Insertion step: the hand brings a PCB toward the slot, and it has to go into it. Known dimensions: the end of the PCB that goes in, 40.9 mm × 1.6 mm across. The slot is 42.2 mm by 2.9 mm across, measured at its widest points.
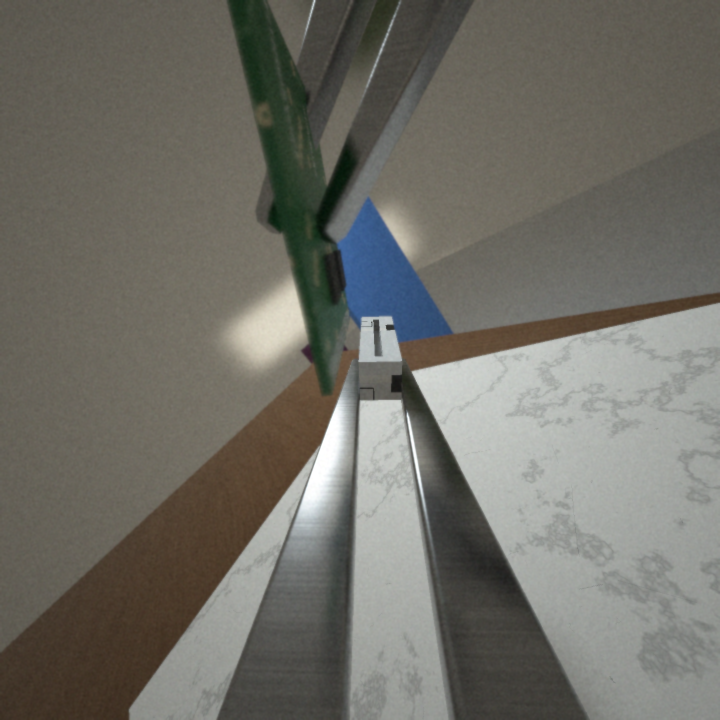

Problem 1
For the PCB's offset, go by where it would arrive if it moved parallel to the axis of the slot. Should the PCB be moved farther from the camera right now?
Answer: Yes
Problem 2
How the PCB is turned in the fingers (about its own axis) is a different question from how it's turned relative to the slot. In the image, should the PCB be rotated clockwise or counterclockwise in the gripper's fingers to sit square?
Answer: clockwise
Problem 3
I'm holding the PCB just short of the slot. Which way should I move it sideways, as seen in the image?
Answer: Right.
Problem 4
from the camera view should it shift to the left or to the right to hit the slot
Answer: to the right
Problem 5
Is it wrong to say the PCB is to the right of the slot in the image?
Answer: Yes
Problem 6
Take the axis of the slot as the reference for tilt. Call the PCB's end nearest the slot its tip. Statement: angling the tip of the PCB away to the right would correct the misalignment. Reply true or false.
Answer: false
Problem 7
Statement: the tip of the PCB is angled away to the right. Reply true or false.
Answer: true
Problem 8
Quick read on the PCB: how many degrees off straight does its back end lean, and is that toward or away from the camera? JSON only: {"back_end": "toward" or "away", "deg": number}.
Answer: {"back_end": "away", "deg": 3}
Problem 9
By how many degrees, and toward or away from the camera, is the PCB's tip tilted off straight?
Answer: 3 degrees, toward the camera.
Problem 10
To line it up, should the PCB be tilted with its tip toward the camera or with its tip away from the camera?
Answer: Tilt it 3° with its tip away from the camera.
